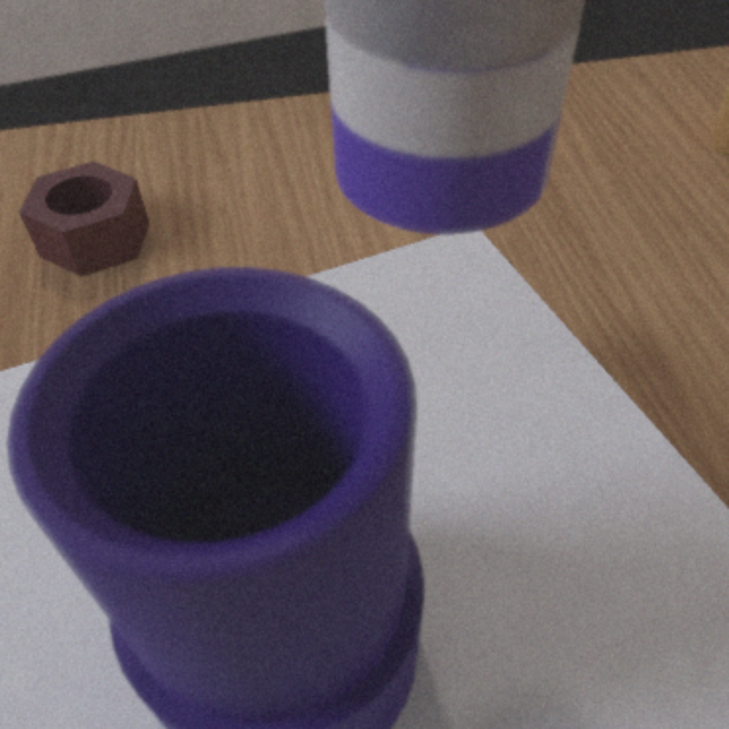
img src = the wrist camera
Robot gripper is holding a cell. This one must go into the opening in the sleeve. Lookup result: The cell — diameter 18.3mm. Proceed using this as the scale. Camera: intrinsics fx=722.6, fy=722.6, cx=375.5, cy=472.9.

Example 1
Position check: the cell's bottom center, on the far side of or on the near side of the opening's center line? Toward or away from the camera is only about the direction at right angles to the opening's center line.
far side
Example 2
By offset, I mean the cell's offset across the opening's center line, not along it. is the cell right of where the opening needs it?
yes
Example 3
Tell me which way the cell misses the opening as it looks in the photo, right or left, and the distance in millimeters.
Right, 18.3 millimeters
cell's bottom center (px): (440, 171)
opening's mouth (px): (214, 395)
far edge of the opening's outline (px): (223, 292)
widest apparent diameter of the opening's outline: 313 px
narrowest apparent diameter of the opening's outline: 229 px
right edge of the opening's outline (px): (367, 387)
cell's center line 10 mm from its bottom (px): (449, 50)
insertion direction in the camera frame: [0.00, 0.57, 0.82]
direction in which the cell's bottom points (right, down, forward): [0.01, 0.57, 0.82]
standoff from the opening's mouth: 1.1 mm
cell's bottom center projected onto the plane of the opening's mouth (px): (440, 183)
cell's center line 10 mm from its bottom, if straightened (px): (450, 50)
